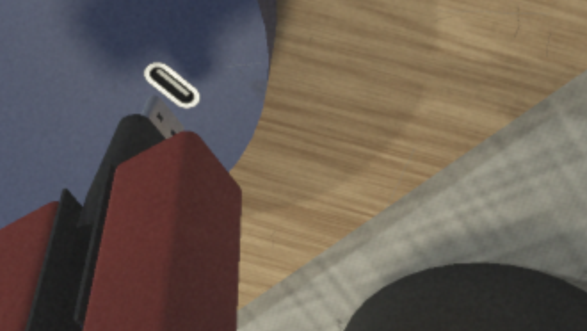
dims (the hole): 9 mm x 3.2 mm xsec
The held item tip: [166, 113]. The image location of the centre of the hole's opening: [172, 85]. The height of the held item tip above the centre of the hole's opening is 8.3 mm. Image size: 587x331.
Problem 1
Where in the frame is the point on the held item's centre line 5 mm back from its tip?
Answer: [157, 135]
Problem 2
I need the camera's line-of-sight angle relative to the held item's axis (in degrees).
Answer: 46°
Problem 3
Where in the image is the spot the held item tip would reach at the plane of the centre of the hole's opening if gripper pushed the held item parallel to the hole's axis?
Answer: [175, 81]
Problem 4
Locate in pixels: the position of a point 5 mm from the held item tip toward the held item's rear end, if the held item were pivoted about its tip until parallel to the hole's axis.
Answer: [160, 133]
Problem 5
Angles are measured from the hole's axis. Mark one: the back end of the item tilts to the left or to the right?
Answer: left
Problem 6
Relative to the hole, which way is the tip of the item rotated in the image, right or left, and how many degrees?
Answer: Right, 5 degrees
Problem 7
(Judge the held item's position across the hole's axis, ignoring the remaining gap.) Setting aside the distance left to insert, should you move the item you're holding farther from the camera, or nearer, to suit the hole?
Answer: Farther
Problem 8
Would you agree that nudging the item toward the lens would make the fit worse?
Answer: Yes
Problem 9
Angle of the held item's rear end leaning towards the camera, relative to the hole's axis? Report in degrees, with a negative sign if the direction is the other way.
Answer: -6
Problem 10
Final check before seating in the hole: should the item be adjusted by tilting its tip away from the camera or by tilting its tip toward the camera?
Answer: It should be adjusted by tilting its tip 6° away from the camera.
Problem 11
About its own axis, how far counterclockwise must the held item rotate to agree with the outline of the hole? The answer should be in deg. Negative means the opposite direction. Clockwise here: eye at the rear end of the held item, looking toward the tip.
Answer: +14
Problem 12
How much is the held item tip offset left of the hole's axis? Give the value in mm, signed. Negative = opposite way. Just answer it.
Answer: -0.3
